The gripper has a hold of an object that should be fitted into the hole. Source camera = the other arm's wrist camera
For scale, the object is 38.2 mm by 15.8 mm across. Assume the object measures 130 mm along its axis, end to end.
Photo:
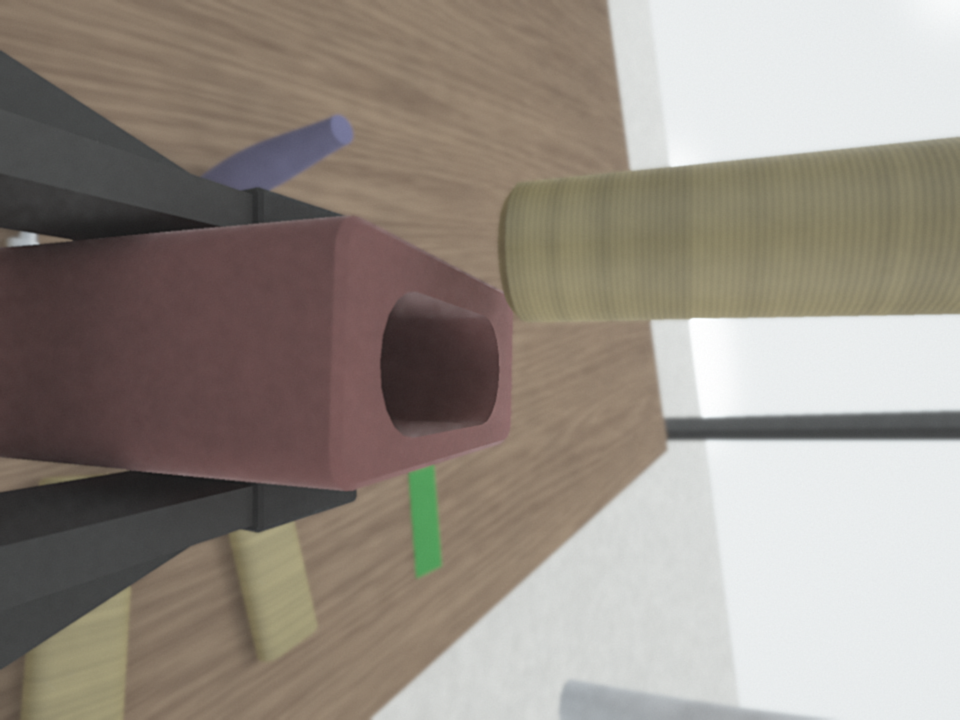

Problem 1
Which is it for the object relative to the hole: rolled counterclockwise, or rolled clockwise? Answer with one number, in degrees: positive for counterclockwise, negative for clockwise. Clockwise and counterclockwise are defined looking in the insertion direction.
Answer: 8
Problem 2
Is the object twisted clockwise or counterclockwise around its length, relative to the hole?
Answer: counterclockwise
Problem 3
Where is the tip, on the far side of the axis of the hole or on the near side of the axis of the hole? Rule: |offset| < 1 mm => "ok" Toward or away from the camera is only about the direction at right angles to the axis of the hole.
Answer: far side
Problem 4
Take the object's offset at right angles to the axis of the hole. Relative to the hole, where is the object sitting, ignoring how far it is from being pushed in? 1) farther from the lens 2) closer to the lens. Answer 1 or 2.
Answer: 1
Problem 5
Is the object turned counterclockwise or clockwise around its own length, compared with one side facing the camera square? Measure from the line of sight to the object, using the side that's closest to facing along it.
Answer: clockwise
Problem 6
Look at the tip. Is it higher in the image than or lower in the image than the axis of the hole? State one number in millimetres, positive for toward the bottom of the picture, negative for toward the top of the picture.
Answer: -13.8
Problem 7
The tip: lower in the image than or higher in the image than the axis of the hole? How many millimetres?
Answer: higher, 13.8 mm
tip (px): (539, 260)
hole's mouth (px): (454, 367)
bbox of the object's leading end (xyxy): [497, 195, 565, 312]
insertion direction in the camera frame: [-0.94, -0.01, 0.34]
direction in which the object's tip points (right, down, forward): [-0.94, 0.00, 0.34]
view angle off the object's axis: 76°
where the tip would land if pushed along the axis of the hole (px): (469, 264)
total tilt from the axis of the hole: 0°
